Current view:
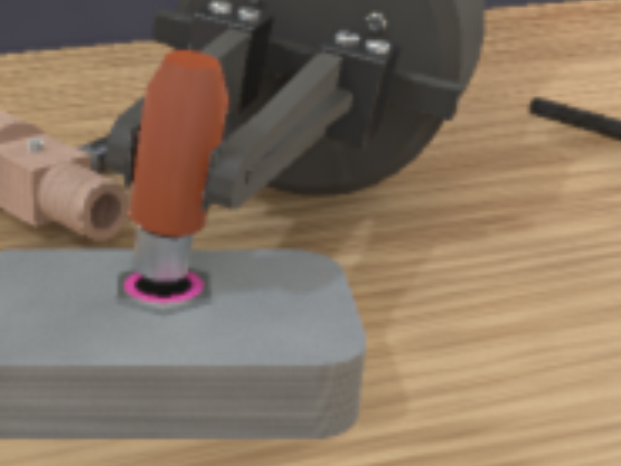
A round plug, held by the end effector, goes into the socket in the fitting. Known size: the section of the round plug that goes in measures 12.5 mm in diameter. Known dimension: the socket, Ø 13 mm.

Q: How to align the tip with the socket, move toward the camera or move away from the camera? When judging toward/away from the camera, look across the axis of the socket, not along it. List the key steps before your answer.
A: Tip at (158, 273), socket at (163, 284)
Gap along the axis ≈ 0.8 mm
Pushed straight in, it lands at (158, 276)
Its miss has a component of 7.8 px away from the camera
Scale that way ≈ 1.98 px/mm
Offset = 7.8 / 1.98 = 3.9 mm
So: Toward
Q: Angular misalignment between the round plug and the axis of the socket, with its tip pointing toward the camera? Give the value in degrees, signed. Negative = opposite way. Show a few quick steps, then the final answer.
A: Tip at (158, 273)
30 mm back along its center line: (178, 148)
If it were straight, that would be at (158, 144)
The difference has a component of 2.9 px toward the camera
At about 1.58 px/mm, that's 2.9 / 1.58 = 1.8 mm
Its top leans asin(1.8 / 30) = 3° that way, so its tip points away from the camera
So: -3
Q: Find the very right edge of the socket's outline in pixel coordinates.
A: (193, 284)
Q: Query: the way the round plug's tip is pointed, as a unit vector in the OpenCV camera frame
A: [-0.12, 0.83, 0.55]
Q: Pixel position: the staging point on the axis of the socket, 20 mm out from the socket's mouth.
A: (163, 199)
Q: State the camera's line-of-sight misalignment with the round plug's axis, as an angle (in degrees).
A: 61
